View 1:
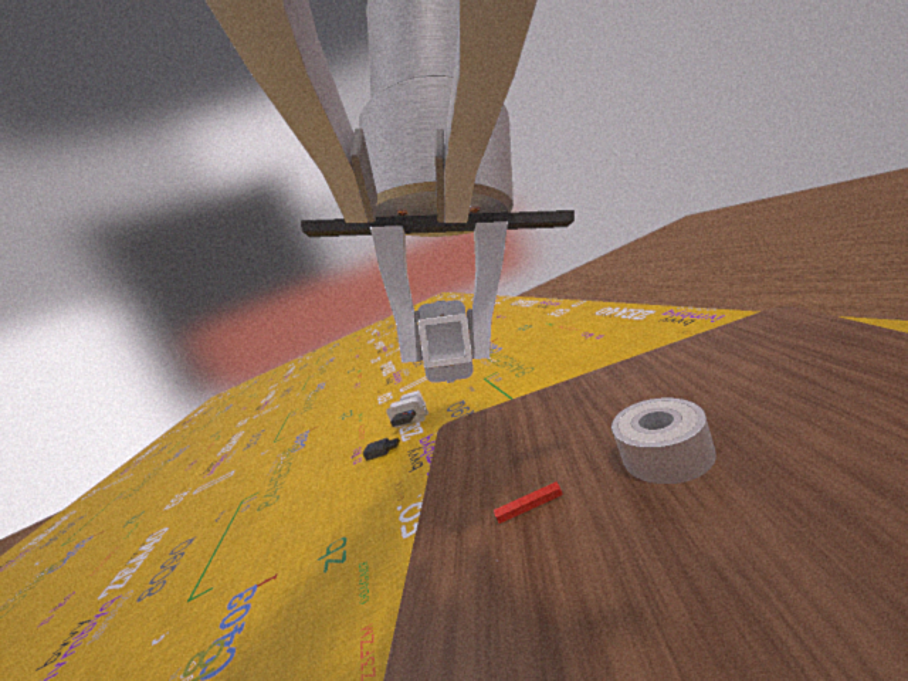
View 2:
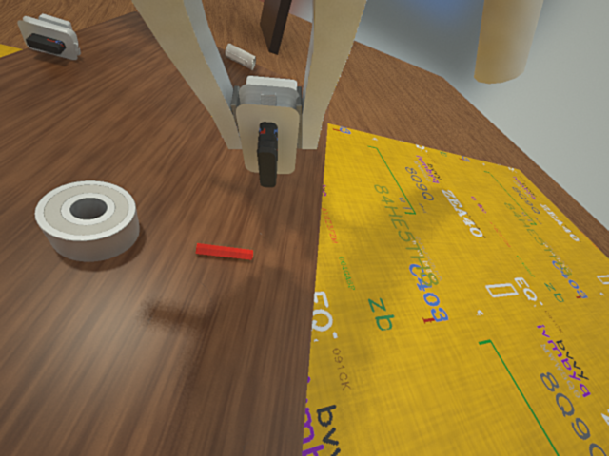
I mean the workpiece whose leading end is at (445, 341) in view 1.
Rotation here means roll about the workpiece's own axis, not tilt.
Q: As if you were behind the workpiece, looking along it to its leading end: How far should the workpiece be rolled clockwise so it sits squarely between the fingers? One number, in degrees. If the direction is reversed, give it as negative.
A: -5

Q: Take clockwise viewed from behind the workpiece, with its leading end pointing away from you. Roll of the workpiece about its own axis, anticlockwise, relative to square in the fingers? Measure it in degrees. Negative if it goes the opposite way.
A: -5

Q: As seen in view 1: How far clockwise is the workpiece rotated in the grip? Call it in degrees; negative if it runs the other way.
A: -5
